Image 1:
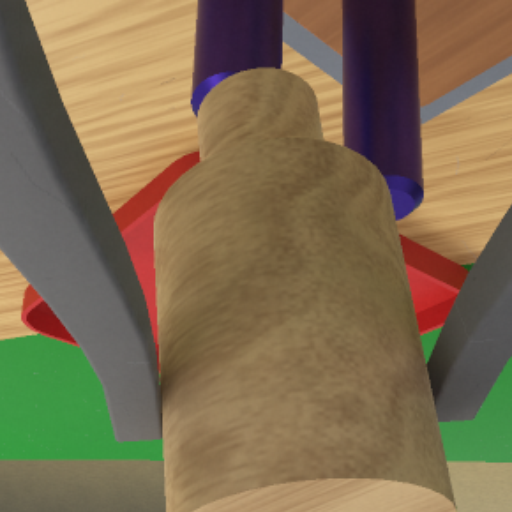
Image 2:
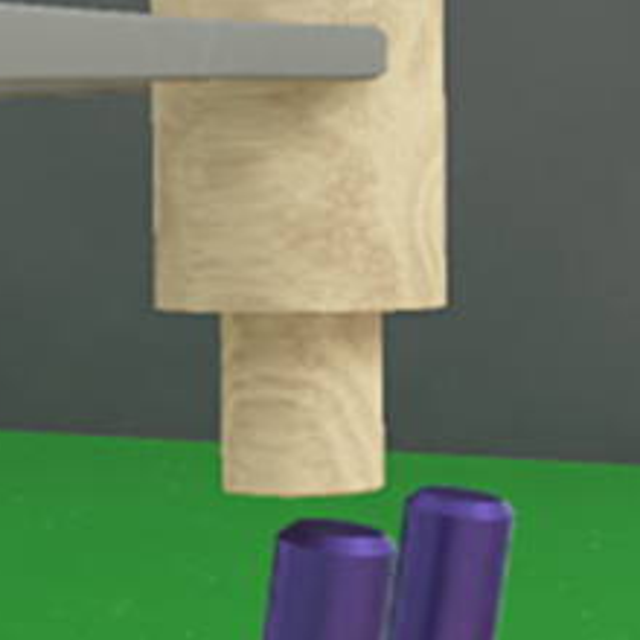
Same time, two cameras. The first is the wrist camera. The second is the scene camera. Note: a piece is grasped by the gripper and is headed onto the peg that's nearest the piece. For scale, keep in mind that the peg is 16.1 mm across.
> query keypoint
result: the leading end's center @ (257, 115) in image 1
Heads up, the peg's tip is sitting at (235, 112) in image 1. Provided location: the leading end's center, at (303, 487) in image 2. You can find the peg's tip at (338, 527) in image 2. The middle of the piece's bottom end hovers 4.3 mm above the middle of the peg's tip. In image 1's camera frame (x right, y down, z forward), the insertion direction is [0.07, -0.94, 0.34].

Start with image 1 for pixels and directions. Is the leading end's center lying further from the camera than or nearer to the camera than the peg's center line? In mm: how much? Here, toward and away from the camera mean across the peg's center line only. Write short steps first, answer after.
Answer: Image 1: leading end at (257, 115), peg at (235, 112)
Image 2: leading end at (303, 487), peg at (338, 527)
Let g be the gap along the axis, d the offset away from image 1's camera, and s the offset to the right in image 1
s ≈ 3.8 mm
In image 1 it looks 0.5 mm out along the axis: 0.77 g + 0.64 d - 0.01 s = 0.5
In image 2 it looks -5.3 mm across the axis (right is positive): 0.95 d - 0.33 s = -5.3
Solving: g = 4.2 mm, d = -4.3 mm
Answer: 4.3 mm nearer

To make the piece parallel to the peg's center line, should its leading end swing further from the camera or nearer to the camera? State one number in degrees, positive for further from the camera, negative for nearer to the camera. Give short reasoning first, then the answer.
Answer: If it were straight, the piece would be seen about 50° from end-on
It's seen about 44° from end-on
Its rear end leans 50 - 44 = 6° nearer to the camera, so its leading end points further from the camera
Answer: -6

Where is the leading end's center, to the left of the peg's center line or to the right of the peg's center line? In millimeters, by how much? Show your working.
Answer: Leading end at (257, 115), peg at (235, 112)
Gap along the axis ≈ 4.3 mm
Pushed straight on, it lands at (257, 95)
Its miss has a component of 21.6 px to the right
Scale that way ≈ 5.7 px/mm
Offset = 21.6 / 5.7 = 3.8 mm
Answer: 3.8 mm right
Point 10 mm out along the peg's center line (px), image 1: (233, 159)
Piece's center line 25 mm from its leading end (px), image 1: (271, 230)
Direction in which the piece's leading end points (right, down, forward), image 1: [-0.04, -0.89, 0.45]
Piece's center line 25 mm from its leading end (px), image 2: (301, 297)
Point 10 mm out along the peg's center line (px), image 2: (349, 453)
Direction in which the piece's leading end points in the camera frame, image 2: [0.01, 1.00, 0.04]
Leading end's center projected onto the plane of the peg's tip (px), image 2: (298, 519)

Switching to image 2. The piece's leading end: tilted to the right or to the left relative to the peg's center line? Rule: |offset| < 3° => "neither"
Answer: Right
